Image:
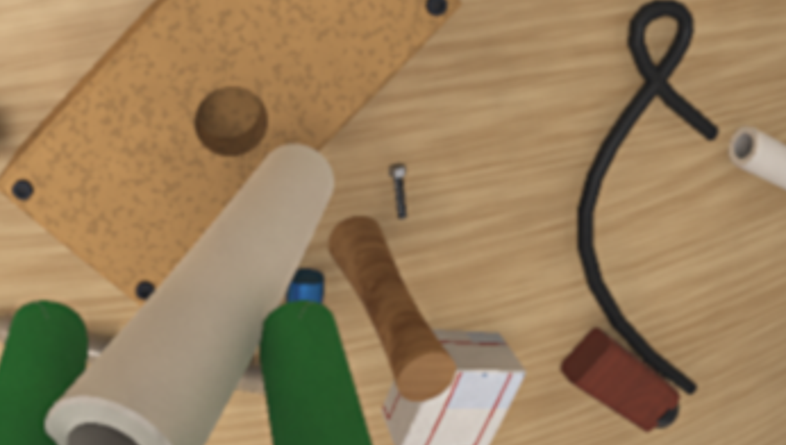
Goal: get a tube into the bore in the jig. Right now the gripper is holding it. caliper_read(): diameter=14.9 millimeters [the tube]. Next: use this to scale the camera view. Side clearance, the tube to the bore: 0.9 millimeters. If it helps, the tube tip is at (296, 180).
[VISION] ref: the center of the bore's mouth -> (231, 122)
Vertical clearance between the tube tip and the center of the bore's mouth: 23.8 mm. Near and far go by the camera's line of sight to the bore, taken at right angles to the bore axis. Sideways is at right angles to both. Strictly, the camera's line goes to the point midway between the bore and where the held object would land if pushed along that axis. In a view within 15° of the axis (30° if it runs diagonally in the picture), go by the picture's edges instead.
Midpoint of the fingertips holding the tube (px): (173, 332)
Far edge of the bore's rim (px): (243, 154)
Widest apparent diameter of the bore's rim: 74 px
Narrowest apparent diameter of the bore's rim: 70 px
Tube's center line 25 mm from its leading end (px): (263, 233)
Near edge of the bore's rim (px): (218, 88)
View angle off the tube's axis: 24°
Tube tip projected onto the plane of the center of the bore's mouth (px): (278, 141)

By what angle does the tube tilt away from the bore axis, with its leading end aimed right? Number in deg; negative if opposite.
20

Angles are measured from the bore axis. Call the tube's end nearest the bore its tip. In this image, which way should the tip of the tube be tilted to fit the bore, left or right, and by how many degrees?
Left, 20 degrees

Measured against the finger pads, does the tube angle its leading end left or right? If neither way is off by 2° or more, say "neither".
Right

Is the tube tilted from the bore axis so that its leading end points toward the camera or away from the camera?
Away

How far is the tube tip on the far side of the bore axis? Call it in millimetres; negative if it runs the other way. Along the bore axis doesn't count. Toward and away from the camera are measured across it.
8

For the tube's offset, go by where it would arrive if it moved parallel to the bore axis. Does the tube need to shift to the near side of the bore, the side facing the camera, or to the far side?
near

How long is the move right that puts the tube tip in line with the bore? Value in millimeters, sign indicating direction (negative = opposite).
-9
